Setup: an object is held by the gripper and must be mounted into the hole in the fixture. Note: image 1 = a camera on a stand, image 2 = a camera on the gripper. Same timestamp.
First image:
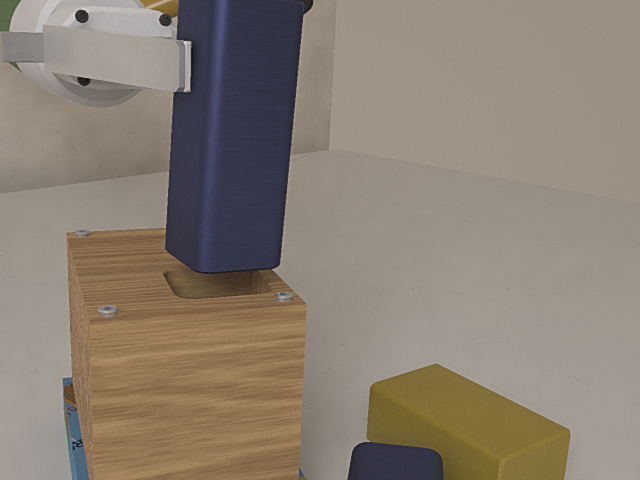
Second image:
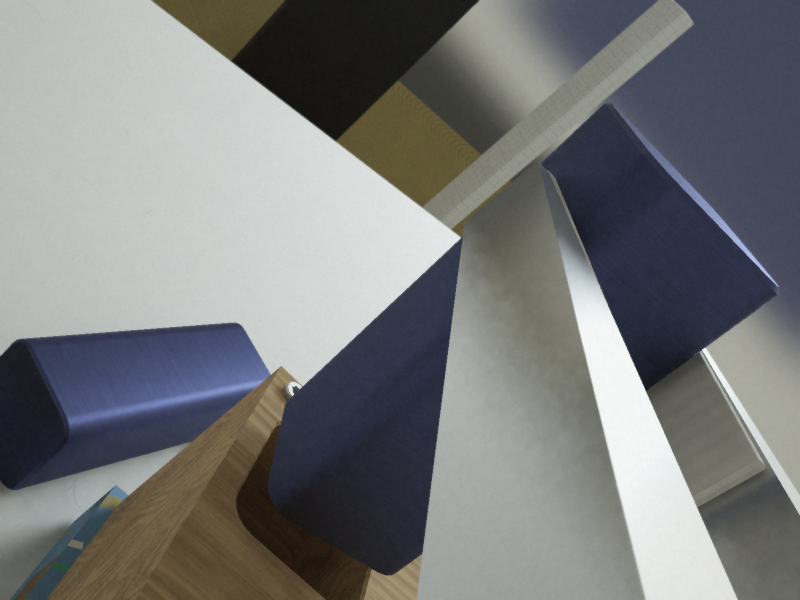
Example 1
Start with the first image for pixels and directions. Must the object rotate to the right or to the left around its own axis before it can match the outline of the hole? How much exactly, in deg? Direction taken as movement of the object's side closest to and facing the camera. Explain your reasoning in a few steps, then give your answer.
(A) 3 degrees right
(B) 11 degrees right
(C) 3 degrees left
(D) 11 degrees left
Across its tip, its midline runs from (179, 261) to (261, 255)
Matched to the hole, that would run from (177, 258) to (264, 258)
So it's rolled about 11° to the right
Final answer: D

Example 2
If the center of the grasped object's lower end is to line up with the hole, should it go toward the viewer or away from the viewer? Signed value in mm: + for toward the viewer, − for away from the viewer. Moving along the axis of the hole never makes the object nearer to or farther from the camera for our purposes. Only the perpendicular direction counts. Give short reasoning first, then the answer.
The first image: tip at (221, 258), hole at (217, 280)
The second image: tip at (339, 483), hole at (316, 509)
Let g be the gap along the axis, d the offset away from the first image's camera, and s the offset to the right in the first image
s ≈ 1.5 mm
In the first image it looks 7.0 mm out along the axis: 0.95 g + 0.32 d = 7.0
In the second image it looks 6.0 mm out along the axis: 0.8 g - 0.6 d - 0.09 s = 6.0
Solving: g = 7.5 mm, d = -0.3 mm
Final answer: -0.3

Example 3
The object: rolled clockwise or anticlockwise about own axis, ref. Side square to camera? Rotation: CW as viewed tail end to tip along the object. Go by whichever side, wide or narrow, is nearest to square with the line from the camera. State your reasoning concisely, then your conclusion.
Across its tip, its midline runs from (179, 261) to (261, 255)
Square to the camera, that would run from (176, 255) to (266, 261)
So it's rolled about 27° anticlockwise
Final answer: Anticlockwise

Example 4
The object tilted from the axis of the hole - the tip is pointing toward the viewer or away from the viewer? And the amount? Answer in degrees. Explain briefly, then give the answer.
If it were straight, the object would be seen about 73° from end-on
It's seen about 74° from end-on
Its tail end leans 74 - 73 = 1° away from the viewer, so its tip points toward the viewer
Final answer: Toward, 1 degree

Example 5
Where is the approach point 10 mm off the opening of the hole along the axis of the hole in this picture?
(217, 250)

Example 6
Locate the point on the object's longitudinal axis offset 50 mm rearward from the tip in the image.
(233, 99)

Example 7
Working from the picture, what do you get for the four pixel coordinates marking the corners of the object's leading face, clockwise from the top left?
(162, 248), (241, 244), (282, 268), (198, 275)

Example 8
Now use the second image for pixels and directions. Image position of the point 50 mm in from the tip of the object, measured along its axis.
(537, 318)

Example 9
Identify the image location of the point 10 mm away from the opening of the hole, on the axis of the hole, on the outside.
(352, 483)

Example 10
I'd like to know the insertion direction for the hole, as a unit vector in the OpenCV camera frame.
[-0.72, 0.59, 0.37]

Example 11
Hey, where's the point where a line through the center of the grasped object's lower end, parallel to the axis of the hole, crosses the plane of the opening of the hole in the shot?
(312, 503)

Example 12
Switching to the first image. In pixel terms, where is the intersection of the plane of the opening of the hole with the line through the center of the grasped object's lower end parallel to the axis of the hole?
(221, 280)
